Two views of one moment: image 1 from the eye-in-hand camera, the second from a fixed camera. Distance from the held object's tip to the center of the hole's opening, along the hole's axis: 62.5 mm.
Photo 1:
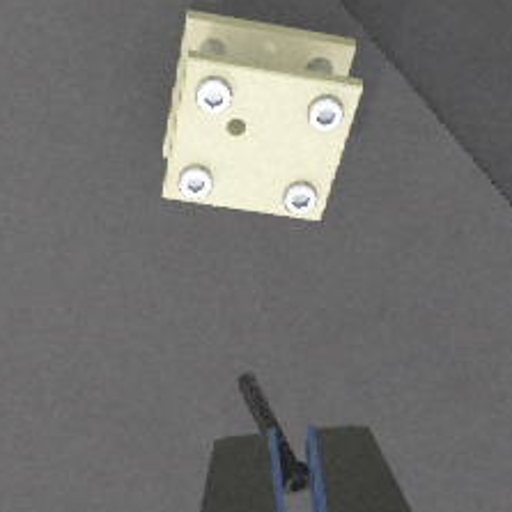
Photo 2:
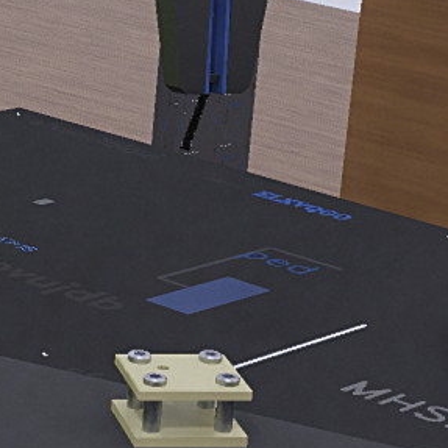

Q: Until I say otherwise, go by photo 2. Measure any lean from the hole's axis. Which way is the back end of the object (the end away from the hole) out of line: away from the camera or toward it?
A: Away from the camera
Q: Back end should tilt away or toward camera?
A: toward
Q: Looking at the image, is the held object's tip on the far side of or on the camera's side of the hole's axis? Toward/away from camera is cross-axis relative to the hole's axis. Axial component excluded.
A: Camera's side
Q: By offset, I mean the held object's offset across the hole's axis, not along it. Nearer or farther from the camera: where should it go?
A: farther
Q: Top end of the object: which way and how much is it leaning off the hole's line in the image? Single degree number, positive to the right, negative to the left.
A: 15°
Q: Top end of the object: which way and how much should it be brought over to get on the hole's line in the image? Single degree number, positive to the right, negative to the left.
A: -15°
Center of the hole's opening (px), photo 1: (236, 127)
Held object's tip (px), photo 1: (245, 379)
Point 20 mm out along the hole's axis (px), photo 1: (239, 194)
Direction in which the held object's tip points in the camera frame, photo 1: [-0.31, -0.74, 0.60]
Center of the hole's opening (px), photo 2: (163, 367)
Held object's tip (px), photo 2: (184, 150)
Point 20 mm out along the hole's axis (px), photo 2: (169, 298)
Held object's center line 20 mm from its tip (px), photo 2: (209, 79)
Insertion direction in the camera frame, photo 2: [-0.06, 0.95, 0.29]
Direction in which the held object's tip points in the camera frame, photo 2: [-0.33, 0.93, 0.16]
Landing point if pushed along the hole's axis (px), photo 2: (164, 370)
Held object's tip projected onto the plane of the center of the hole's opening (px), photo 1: (232, 136)
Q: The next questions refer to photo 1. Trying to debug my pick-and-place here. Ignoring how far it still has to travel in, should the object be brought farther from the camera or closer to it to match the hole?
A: Closer
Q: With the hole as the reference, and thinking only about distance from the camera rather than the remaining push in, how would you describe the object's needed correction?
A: Closer to the camera
